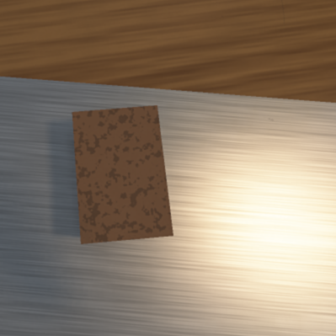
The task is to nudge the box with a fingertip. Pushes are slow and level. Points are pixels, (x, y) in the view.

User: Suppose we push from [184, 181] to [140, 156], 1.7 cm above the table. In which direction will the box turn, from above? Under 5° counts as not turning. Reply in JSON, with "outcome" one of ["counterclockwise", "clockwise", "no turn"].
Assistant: {"outcome": "counterclockwise"}
